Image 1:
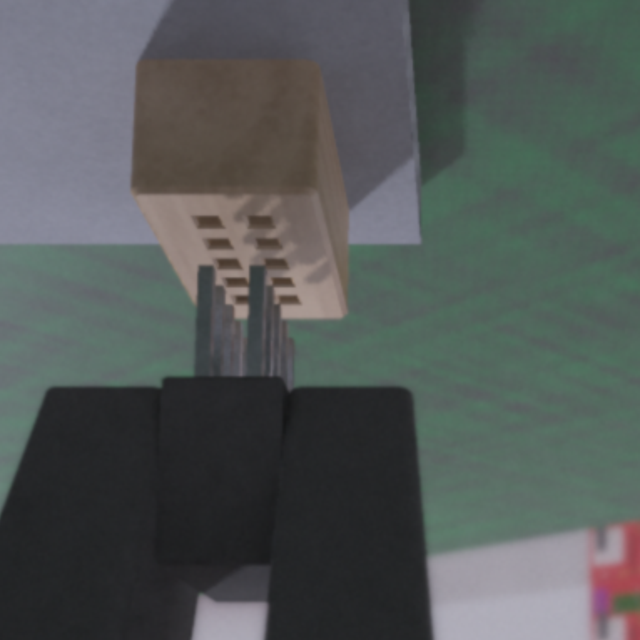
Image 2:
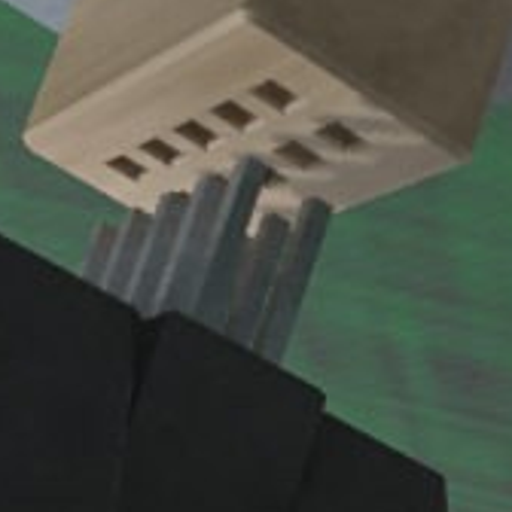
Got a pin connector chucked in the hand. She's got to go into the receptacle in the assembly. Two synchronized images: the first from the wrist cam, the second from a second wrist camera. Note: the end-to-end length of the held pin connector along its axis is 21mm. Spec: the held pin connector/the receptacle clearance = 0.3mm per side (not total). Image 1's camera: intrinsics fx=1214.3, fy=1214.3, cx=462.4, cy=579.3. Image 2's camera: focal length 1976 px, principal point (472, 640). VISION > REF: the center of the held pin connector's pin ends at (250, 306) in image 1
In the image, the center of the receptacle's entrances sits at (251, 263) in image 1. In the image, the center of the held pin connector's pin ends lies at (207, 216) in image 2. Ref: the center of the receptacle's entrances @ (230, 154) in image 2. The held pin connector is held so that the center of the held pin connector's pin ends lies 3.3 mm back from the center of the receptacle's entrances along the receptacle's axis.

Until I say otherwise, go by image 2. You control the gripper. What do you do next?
It's lined up and straight, so guide it straight in.
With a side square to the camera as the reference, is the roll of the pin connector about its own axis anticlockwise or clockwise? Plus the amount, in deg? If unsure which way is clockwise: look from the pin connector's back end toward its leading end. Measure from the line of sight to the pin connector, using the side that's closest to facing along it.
clockwise, 22 deg
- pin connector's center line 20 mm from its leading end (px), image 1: (242, 572)
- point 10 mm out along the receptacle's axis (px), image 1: (247, 393)
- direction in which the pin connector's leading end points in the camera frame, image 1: [0.00, -0.99, 0.16]
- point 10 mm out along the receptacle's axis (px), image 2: (162, 346)
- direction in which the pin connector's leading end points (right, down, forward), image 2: [0.28, -0.93, 0.24]
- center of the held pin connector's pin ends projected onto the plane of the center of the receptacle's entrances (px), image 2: (229, 154)
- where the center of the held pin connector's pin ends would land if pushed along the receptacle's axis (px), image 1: (251, 264)
